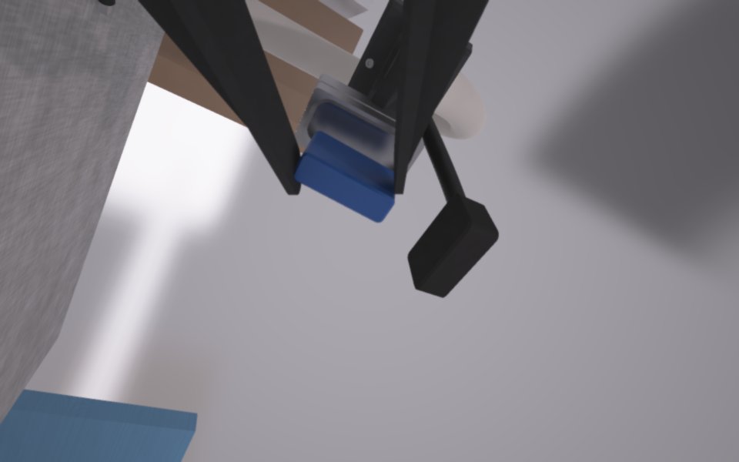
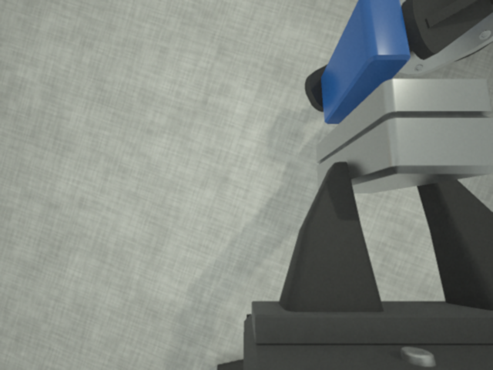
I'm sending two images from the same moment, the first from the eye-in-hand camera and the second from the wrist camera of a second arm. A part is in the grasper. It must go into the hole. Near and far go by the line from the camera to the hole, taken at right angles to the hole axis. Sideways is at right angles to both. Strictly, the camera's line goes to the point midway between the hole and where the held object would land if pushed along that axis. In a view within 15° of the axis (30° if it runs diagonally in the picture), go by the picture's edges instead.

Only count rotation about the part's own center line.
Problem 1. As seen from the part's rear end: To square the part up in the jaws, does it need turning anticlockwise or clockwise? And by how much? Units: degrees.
30 degrees anticlockwise
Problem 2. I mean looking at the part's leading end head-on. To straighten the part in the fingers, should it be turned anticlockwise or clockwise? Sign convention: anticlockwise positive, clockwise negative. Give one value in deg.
-30
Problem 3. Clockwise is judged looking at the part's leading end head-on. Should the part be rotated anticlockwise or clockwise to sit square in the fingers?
clockwise
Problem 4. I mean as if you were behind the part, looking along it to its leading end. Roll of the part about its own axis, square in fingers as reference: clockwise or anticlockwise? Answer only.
clockwise
